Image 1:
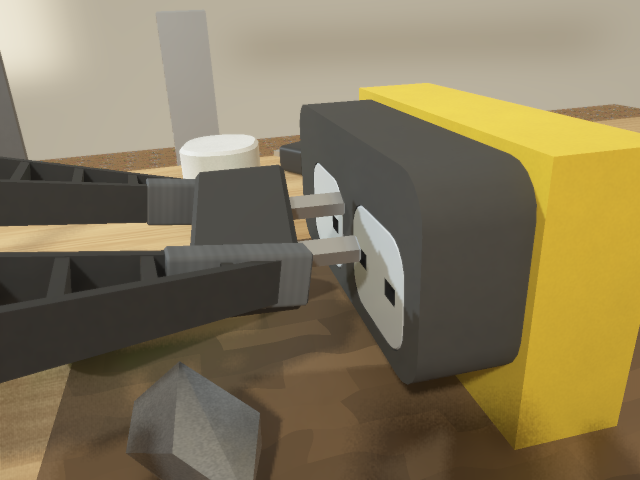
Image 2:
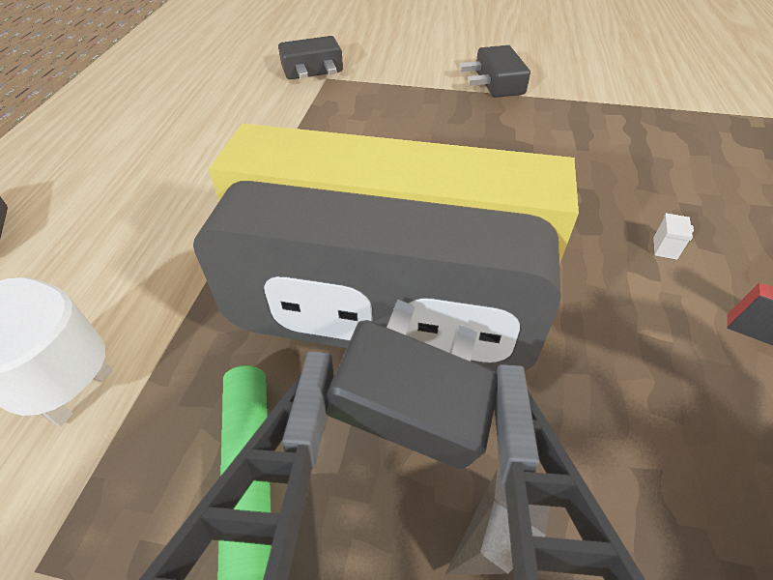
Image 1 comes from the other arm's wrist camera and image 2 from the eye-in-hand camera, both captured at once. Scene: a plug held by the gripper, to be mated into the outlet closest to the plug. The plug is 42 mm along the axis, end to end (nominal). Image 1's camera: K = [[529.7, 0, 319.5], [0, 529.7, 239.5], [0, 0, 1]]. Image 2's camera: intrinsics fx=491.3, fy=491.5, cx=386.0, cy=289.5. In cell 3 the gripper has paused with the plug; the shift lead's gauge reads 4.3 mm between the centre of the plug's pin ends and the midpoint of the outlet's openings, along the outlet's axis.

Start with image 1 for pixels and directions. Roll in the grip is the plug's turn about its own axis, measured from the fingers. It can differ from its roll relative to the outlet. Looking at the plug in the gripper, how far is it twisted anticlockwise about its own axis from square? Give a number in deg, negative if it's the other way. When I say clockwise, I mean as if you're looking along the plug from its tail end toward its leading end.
-14

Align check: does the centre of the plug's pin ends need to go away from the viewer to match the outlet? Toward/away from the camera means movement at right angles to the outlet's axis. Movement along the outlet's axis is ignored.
No

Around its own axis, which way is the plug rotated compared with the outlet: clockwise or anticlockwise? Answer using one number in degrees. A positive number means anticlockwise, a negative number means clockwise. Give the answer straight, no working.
-14

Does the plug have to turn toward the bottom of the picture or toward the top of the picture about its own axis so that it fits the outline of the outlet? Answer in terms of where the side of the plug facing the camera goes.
Up

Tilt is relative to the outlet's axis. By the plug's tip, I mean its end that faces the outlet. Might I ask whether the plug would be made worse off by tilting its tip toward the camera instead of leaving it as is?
Yes

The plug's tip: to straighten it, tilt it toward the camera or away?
Away, by 6°.

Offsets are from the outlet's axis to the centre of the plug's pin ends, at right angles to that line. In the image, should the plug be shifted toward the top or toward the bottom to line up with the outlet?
Toward the bottom

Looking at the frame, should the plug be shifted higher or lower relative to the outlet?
Lower
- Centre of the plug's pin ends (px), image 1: (350, 224)
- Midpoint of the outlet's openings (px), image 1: (375, 274)
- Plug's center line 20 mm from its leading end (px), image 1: (279, 231)
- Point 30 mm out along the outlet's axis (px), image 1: (267, 290)
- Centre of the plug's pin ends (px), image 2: (436, 317)
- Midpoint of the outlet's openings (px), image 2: (458, 332)
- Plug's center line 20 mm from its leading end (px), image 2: (420, 367)
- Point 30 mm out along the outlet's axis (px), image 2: (448, 408)
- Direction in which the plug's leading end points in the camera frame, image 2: [0.30, -0.74, 0.60]
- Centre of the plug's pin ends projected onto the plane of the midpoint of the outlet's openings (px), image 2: (437, 307)
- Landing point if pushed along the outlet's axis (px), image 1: (365, 222)

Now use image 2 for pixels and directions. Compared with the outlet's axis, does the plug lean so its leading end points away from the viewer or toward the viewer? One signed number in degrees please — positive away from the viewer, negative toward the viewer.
-1
